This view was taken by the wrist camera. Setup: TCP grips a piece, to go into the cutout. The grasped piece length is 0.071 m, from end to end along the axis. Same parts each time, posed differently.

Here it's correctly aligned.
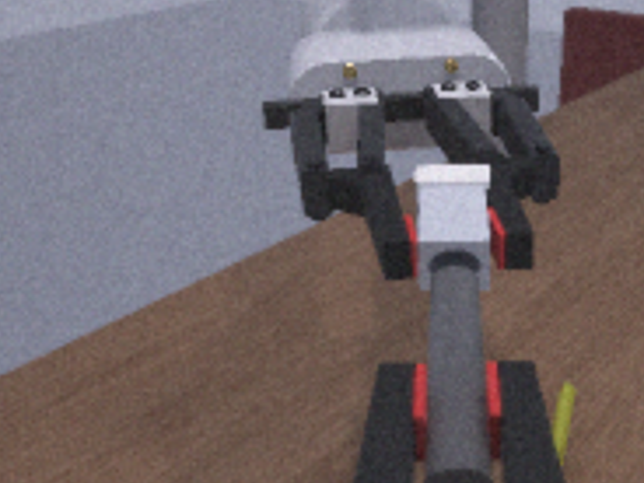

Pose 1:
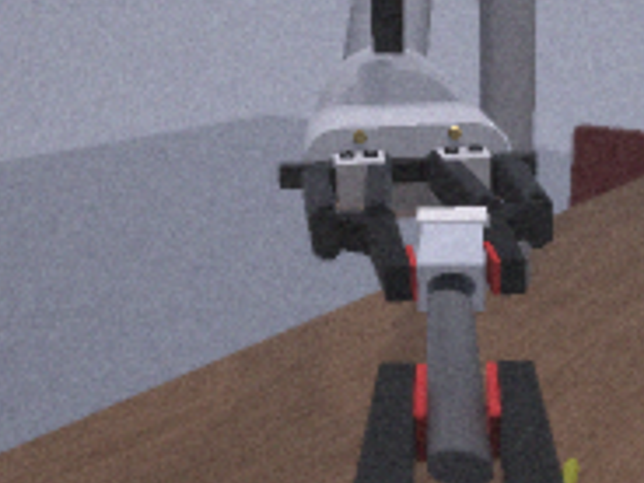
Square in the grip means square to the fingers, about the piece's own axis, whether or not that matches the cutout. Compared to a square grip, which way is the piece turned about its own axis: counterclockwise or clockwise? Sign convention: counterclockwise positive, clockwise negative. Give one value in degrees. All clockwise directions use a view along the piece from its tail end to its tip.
-16
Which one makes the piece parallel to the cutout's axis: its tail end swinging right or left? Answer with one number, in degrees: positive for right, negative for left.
-2
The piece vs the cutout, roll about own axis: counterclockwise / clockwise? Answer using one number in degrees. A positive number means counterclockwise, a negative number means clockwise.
-16
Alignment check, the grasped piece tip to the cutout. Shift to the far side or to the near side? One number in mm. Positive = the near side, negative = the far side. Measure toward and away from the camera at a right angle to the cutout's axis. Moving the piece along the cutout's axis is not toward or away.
-2.9
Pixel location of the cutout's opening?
(451, 288)

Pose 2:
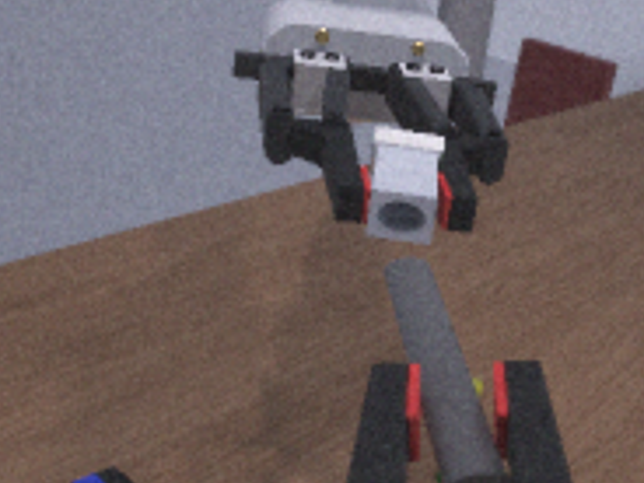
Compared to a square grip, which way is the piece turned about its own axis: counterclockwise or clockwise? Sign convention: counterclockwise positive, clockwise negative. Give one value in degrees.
-6
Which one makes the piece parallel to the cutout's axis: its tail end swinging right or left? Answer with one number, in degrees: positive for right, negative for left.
-11
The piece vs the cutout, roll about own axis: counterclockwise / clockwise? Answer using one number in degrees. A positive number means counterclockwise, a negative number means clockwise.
5
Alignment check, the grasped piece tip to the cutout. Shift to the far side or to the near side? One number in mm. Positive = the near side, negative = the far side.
0.6
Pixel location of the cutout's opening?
(401, 217)

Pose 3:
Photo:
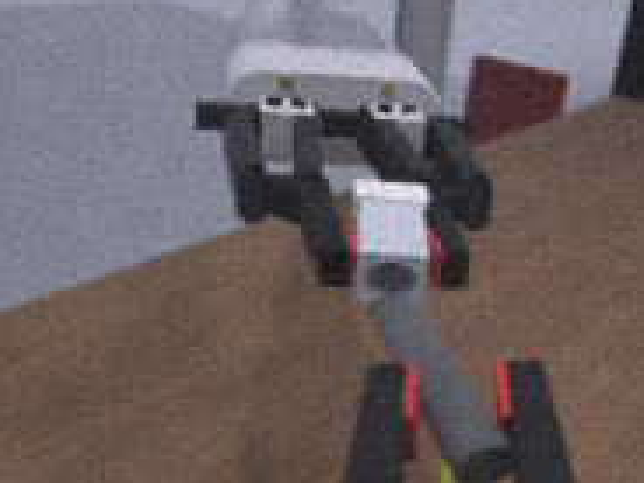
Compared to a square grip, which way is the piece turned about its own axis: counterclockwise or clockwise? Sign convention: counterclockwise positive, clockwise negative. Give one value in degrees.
11
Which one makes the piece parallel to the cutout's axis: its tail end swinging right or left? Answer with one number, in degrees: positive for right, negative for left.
-11
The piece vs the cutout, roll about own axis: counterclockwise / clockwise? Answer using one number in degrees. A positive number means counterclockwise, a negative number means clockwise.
18
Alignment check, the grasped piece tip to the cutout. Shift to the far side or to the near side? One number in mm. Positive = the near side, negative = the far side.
2.0
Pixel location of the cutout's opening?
(391, 278)

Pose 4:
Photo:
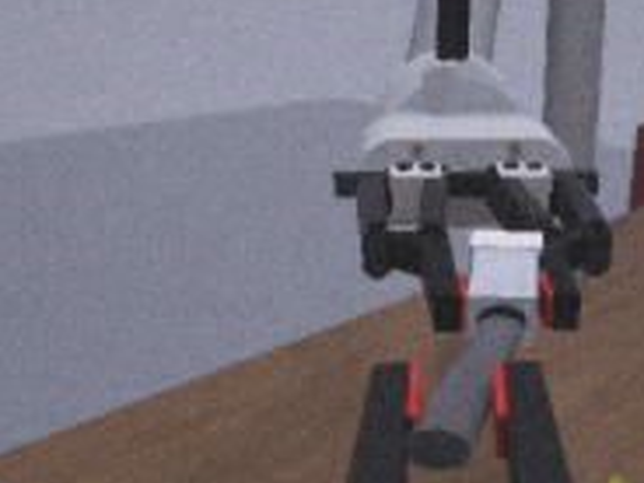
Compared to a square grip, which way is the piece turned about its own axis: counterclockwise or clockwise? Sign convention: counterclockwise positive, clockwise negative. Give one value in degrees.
-1
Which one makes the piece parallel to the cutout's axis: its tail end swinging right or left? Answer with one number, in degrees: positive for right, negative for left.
6
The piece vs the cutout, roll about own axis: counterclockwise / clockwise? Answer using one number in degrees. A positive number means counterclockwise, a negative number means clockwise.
2
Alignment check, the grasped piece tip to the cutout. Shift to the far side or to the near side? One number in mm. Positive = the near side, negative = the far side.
-2.1
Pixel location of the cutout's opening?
(501, 321)

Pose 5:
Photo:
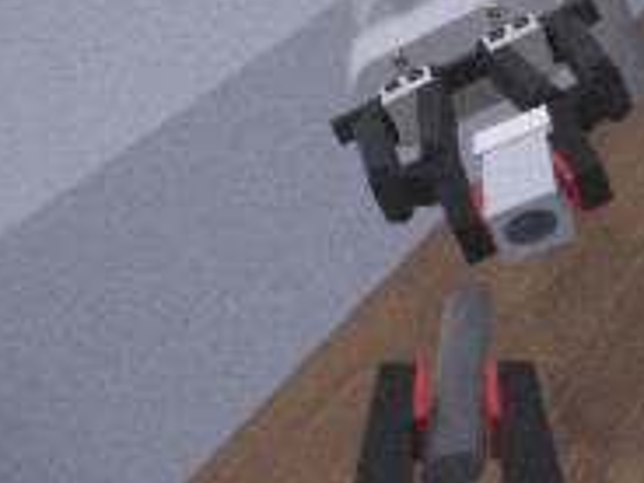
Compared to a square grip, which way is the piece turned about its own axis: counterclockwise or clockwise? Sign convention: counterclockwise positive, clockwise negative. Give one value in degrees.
22
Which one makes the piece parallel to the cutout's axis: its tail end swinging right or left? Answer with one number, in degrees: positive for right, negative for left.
1
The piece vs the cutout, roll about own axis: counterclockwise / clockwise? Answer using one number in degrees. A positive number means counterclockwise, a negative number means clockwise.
-1
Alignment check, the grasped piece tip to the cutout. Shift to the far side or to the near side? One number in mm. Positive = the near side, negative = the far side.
15.3
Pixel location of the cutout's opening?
(530, 228)

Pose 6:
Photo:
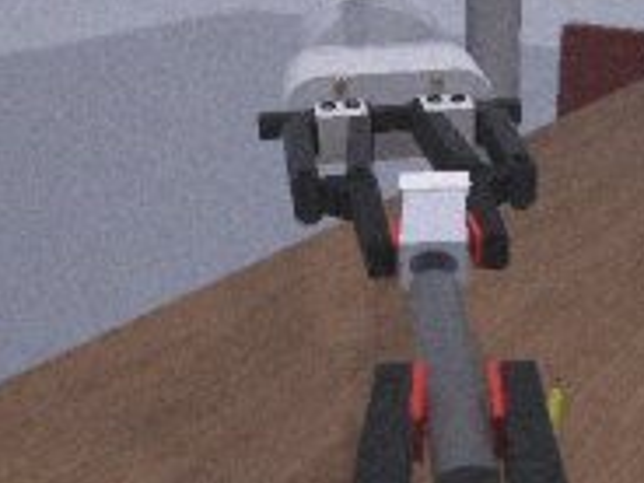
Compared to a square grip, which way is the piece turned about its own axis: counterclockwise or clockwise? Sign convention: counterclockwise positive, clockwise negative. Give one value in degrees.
3
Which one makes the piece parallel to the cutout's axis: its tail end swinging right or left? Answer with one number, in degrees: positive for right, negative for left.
-5
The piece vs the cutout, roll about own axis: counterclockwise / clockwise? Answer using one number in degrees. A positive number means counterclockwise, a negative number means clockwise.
3
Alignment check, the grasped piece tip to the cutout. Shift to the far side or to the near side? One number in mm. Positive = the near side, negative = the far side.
-4.9
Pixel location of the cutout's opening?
(433, 265)

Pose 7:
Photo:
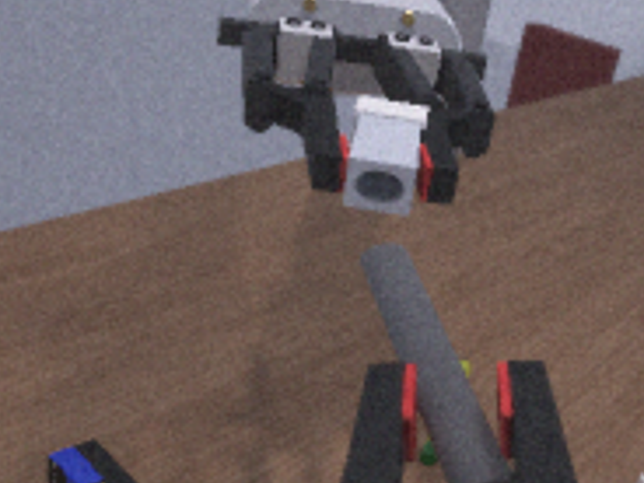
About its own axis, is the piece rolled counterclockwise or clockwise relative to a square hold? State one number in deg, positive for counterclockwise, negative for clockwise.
-1
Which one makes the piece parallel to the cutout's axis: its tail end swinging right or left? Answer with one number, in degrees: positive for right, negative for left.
-17
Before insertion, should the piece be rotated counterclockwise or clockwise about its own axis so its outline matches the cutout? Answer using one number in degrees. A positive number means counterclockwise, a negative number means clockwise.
-11
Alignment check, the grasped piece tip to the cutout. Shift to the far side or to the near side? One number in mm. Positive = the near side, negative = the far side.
4.6
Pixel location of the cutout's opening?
(379, 187)
